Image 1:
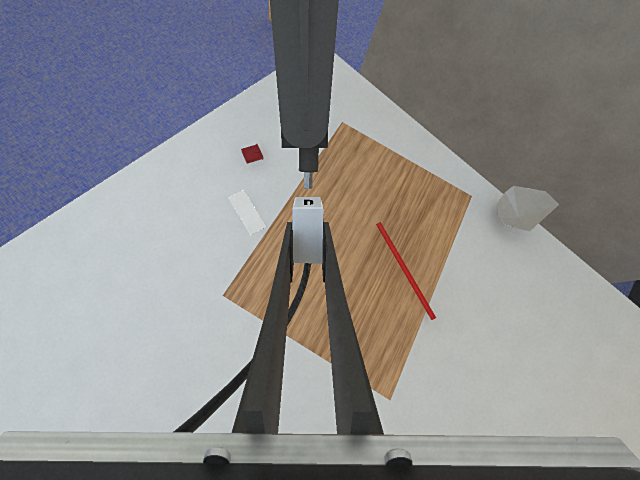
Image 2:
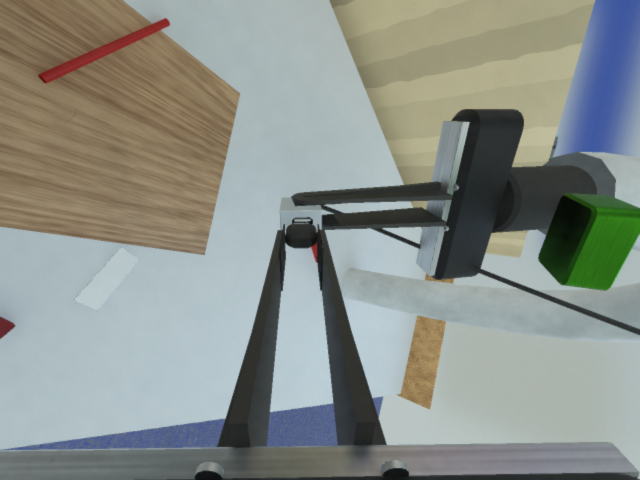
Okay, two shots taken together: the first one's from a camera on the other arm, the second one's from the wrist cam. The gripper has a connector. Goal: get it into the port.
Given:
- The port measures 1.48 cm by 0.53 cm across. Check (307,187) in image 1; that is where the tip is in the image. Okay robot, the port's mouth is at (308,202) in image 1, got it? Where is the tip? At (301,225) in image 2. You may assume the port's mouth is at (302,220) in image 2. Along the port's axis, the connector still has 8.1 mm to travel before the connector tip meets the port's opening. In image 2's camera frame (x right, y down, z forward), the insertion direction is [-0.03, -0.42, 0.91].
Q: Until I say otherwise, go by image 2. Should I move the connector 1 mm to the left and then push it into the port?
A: No. That move goes the wrong way. Move the connector 1 mm to the right. Then guide it straight in.
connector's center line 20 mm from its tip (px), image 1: (308,149)
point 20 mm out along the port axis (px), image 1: (308,165)
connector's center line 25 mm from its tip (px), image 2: (301,241)
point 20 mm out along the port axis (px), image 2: (303,232)
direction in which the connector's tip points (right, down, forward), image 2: [-0.01, -0.40, 0.92]
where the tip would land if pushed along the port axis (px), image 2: (300,221)
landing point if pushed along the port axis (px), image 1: (307,201)
